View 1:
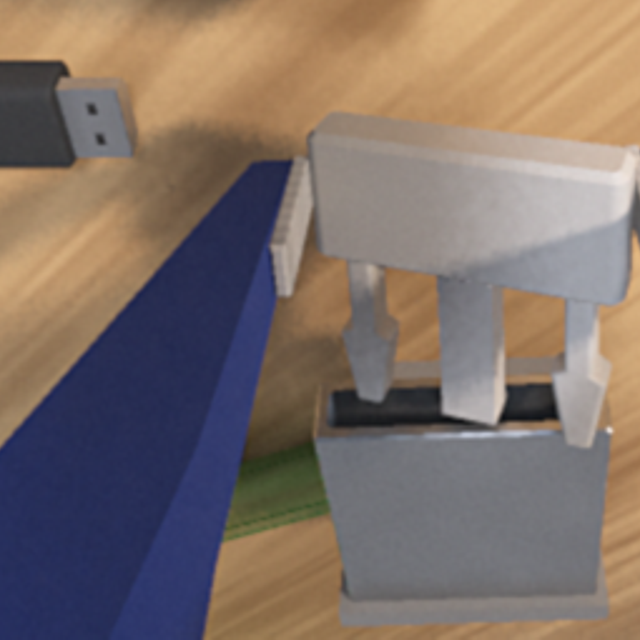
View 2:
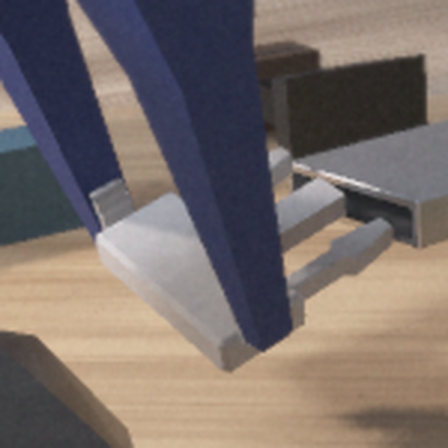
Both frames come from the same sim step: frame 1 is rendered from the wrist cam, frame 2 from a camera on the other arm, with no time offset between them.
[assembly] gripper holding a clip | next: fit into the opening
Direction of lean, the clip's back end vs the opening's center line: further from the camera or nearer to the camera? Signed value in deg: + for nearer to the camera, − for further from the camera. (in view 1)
-15
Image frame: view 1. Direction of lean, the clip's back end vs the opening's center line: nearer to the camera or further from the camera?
further
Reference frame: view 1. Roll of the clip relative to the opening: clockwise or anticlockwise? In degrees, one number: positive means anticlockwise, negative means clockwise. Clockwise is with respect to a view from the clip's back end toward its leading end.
-19
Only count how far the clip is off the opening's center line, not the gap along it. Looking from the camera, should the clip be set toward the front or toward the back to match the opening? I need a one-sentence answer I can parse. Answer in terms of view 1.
It should be set toward the back.
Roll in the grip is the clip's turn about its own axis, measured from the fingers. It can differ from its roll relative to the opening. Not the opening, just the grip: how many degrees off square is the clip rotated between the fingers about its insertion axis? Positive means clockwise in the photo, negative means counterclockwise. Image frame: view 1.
19°
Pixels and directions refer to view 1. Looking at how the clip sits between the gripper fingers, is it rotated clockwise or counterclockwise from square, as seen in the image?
Clockwise
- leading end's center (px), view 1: (474, 408)
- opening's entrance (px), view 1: (461, 404)
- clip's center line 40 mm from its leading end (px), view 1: (465, 147)
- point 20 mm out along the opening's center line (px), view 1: (456, 314)
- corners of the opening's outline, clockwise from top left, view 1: (329, 389), (593, 380), (599, 420), (325, 429)
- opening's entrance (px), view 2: (349, 203)
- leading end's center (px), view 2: (334, 194)
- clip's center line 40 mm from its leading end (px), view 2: (162, 300)
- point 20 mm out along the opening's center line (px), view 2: (260, 229)
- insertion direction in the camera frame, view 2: [0.82, -0.30, 0.48]
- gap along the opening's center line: 1.9 mm
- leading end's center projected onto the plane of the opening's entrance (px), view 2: (342, 192)
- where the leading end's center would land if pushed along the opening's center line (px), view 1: (475, 416)
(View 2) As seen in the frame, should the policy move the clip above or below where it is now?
Below
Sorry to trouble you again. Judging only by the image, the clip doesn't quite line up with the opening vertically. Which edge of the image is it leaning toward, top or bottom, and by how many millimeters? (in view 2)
Top, 2.4 mm
